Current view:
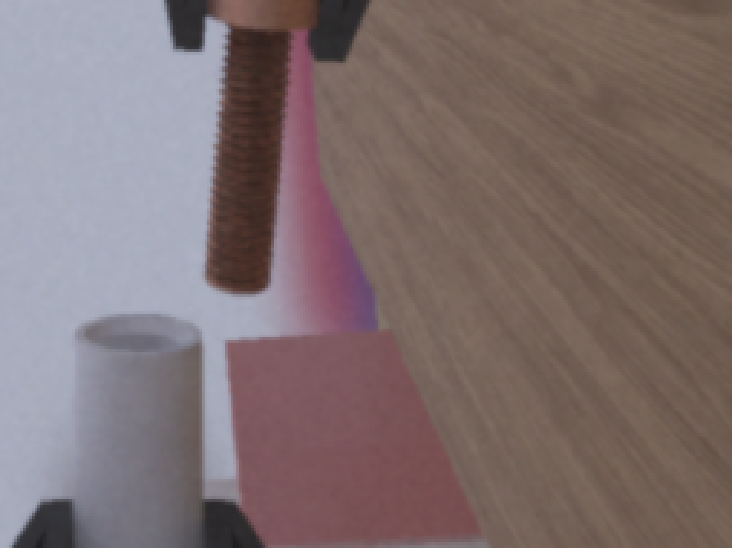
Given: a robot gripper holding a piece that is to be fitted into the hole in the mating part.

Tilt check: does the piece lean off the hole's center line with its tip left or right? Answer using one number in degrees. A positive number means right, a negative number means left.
-5
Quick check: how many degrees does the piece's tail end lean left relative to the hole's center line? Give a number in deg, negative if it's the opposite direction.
-5
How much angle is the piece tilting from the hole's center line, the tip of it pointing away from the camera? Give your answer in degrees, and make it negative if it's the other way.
11
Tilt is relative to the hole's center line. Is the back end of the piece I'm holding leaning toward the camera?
Yes.
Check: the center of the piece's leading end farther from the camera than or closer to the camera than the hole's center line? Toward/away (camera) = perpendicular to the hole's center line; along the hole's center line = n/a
farther
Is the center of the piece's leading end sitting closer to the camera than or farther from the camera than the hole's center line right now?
farther
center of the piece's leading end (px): [236, 281]
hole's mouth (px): [138, 333]
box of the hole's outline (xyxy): [97, 320, 179, 346]
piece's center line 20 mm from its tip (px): [246, 169]
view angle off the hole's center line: 73 degrees
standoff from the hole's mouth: 4.0 mm
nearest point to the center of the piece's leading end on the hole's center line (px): [138, 306]
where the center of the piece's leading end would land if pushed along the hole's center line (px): [236, 305]
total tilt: 12 degrees
